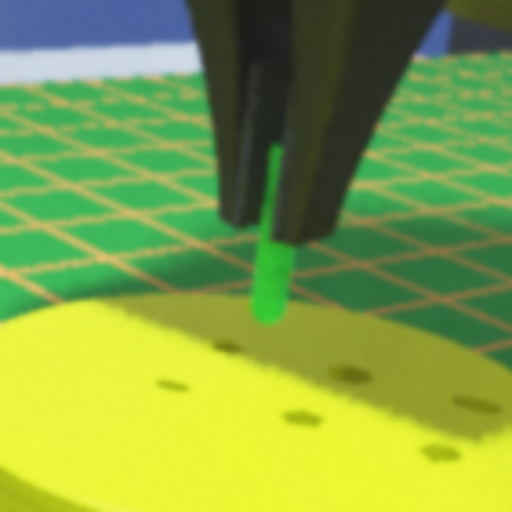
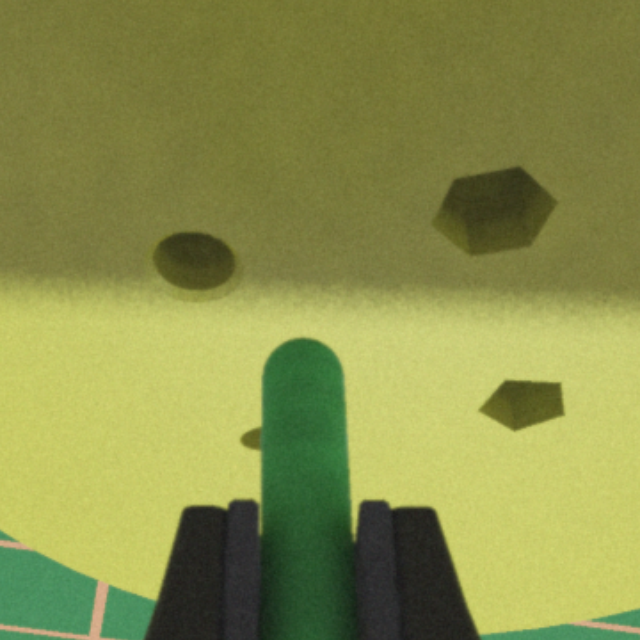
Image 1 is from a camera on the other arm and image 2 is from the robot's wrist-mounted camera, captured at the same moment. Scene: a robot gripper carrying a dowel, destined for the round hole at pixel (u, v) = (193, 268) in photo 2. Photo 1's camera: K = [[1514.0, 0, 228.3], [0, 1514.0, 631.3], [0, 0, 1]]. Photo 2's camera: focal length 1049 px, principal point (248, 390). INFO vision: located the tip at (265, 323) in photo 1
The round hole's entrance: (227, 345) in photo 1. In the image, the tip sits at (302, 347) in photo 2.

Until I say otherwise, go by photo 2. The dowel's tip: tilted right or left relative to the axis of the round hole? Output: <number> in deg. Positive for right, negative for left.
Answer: -2.2
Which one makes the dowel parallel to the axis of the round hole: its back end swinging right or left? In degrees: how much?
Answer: left, 2.2°
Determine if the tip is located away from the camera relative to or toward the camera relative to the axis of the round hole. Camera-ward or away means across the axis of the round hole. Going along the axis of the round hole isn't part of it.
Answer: away
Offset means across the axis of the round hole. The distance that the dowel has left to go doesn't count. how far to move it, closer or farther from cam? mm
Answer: closer, 1 mm
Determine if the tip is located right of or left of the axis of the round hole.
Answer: right
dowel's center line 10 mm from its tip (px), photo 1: (273, 270)
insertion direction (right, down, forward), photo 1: [-0.09, 0.86, 0.51]
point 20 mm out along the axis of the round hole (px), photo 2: (170, 465)
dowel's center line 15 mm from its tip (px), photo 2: (305, 507)
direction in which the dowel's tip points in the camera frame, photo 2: [0.01, -0.78, 0.62]
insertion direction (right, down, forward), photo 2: [0.05, -0.78, 0.62]
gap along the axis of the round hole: 7 mm
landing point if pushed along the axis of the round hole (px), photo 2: (304, 281)
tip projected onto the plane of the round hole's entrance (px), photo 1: (261, 361)
